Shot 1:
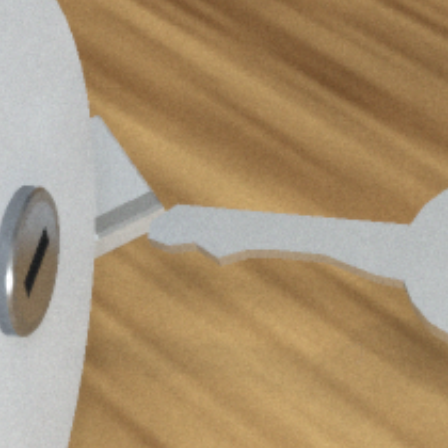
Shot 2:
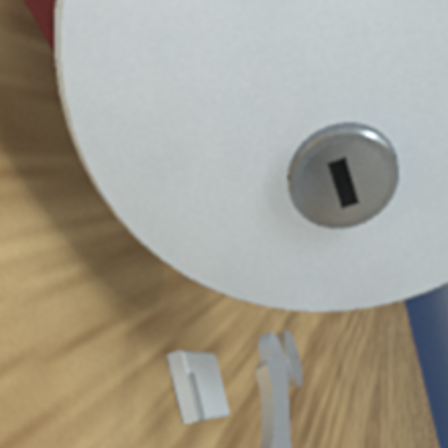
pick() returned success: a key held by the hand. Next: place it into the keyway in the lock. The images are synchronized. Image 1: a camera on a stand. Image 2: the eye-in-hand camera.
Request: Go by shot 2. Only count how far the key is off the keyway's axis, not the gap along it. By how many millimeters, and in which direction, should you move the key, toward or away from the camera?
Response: 26 mm toward the camera
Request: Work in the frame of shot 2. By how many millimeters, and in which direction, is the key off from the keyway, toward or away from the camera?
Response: 26 mm away from the camera
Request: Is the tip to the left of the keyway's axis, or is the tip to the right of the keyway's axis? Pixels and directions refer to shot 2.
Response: Left
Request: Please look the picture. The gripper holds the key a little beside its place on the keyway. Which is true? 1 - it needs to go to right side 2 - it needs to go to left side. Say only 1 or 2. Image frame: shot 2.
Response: 1
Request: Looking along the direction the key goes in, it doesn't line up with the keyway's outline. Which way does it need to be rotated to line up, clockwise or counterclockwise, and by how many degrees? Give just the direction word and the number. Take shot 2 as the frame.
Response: clockwise 13
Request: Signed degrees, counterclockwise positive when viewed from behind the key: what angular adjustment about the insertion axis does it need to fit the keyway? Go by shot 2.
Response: -13
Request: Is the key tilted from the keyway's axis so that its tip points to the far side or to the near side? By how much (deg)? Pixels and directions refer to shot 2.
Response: 0°
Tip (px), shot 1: (151, 233)
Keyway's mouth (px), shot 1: (36, 261)
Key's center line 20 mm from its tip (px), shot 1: (298, 247)
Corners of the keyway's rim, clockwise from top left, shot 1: (44, 225), (49, 241), (27, 299), (23, 282)
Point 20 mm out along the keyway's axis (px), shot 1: (200, 277)
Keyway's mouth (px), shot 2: (343, 183)
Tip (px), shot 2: (269, 337)
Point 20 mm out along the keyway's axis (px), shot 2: (354, 266)
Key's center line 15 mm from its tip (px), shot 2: (271, 399)
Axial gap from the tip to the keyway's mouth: 5 mm
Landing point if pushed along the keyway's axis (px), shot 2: (268, 317)
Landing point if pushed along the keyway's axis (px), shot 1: (112, 230)
